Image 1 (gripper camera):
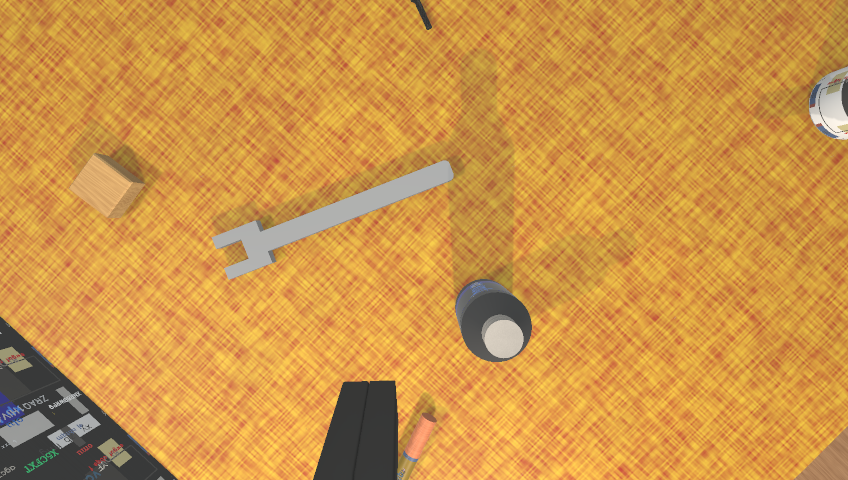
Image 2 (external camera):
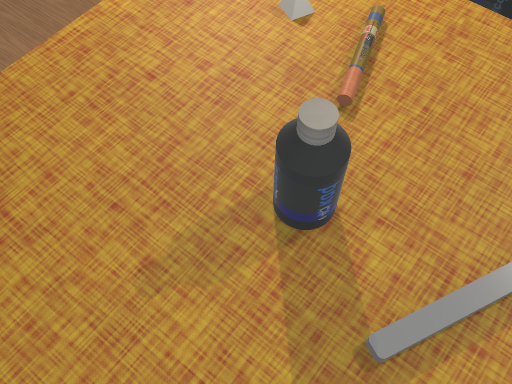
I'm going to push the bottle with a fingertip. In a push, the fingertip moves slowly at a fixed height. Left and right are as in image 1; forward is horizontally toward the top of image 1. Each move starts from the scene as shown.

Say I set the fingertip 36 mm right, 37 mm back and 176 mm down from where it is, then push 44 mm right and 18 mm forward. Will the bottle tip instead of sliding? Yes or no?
Yes

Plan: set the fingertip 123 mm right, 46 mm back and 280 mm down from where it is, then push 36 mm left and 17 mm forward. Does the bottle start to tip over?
No.
